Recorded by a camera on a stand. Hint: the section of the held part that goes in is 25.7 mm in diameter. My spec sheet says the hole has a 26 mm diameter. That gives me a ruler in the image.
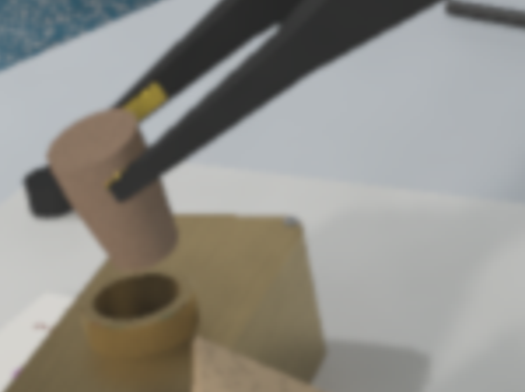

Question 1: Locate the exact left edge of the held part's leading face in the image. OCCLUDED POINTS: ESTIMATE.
(113, 262)

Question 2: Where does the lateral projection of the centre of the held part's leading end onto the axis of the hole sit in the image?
(125, 246)

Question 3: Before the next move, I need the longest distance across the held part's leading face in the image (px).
72 px

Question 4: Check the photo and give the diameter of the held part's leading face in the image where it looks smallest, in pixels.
38 px

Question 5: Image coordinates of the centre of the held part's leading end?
(146, 248)

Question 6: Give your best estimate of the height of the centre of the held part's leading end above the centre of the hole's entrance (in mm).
16.2 mm

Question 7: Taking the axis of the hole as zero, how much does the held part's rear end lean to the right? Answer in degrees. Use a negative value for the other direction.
-12

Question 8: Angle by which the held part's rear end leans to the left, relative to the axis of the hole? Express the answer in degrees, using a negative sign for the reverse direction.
12

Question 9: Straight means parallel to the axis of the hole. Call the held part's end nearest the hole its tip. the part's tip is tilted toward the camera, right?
no

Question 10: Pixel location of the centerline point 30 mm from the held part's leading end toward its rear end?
(104, 165)

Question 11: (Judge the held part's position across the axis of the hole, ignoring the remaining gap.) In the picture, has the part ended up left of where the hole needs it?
No

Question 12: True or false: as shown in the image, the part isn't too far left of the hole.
True

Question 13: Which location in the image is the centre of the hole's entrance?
(136, 296)

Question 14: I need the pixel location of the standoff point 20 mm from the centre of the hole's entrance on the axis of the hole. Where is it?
(123, 234)

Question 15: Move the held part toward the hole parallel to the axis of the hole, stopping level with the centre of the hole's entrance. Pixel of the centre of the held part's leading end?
(156, 297)
